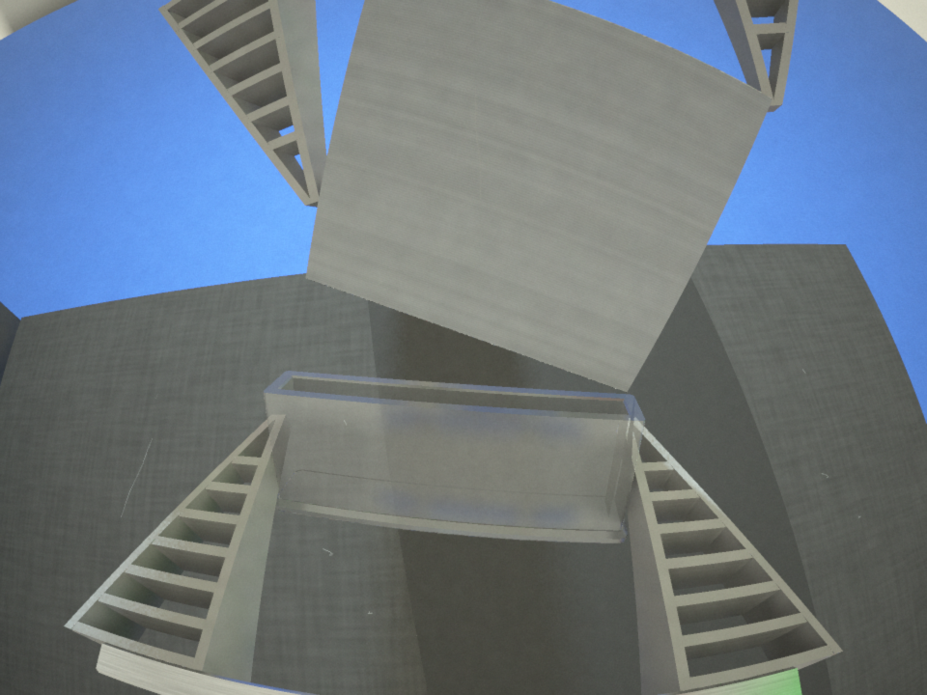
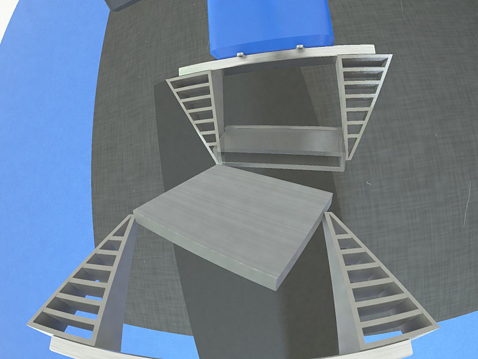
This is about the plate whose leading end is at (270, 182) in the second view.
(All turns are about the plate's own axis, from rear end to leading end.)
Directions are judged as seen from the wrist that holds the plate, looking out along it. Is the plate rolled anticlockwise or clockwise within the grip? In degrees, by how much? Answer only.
1 deg clockwise
